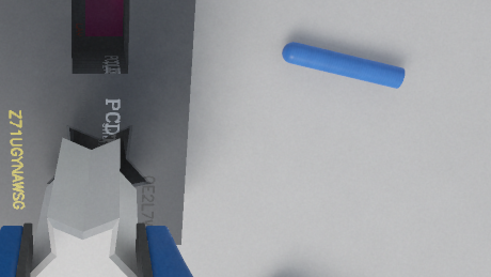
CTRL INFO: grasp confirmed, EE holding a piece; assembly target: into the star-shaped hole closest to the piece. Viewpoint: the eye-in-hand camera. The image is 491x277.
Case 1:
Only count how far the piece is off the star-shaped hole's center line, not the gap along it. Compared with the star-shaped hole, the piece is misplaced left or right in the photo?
Left
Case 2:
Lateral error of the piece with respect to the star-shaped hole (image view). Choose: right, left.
Left
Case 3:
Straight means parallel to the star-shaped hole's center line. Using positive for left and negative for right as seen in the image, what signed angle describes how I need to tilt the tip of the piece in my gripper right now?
2°
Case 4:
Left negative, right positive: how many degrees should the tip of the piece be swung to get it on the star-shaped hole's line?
-2°
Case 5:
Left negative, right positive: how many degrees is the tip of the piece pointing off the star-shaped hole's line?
2°
